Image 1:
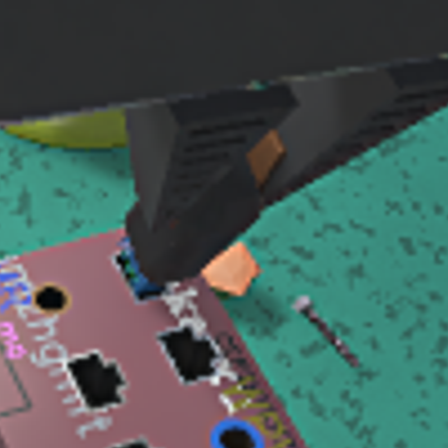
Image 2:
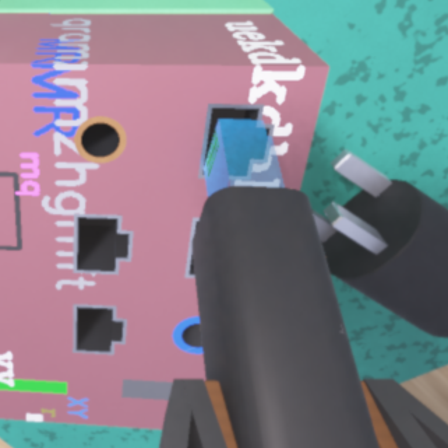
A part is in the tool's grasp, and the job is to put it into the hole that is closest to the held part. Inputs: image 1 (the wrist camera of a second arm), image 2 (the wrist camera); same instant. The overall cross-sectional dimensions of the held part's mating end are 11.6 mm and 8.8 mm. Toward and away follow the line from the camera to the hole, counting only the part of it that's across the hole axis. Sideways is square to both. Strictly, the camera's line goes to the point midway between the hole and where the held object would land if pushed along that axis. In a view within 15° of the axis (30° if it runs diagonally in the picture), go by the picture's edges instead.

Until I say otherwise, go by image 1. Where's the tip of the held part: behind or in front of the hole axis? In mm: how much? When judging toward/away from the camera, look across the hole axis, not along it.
behind, 0.5 mm
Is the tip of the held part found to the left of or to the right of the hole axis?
left
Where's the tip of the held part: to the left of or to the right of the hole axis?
left
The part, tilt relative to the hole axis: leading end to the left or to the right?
left
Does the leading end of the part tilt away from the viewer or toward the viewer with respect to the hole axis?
away
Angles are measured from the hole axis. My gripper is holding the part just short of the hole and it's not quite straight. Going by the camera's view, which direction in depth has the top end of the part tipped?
Toward the camera
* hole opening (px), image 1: (141, 274)
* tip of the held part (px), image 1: (140, 266)
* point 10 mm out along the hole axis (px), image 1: (149, 245)
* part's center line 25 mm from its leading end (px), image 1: (178, 227)
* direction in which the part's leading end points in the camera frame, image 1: [-0.12, 0.34, 0.93]
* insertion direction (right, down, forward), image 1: [-0.02, 0.63, 0.77]
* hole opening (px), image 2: (229, 143)
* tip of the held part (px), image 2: (231, 144)
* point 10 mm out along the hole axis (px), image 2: (243, 173)
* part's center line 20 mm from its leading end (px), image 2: (251, 252)
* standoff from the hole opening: 2.1 mm
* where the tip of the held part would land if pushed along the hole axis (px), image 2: (229, 138)
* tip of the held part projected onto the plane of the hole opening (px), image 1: (139, 272)
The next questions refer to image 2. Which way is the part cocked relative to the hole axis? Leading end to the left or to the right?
right
